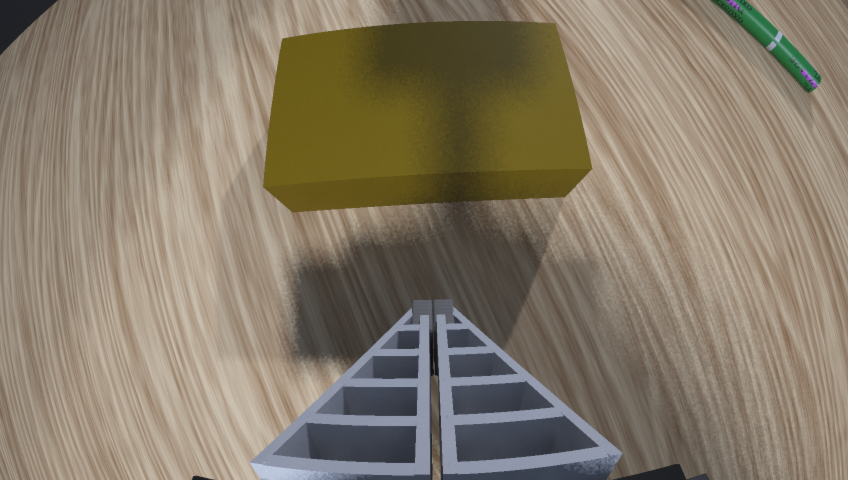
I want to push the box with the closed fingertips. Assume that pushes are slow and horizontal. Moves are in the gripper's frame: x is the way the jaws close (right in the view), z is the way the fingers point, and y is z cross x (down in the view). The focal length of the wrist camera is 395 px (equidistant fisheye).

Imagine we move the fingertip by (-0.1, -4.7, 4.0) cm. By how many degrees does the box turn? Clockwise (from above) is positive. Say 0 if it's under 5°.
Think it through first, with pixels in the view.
The push goes from (432, 322) to (423, 140).
In the view, it goes mostly up.
The center of mass is at (423, 110).
The push's line passes through the center of mass.
Pushing up, through the center of mass, slides it with almost no turn.
Answer: 0

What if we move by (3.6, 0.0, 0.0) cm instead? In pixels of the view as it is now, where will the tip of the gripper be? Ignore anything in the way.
(545, 317)

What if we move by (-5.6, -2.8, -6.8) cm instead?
(119, 431)

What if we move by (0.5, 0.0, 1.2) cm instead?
(446, 298)

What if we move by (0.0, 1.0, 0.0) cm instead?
(433, 346)
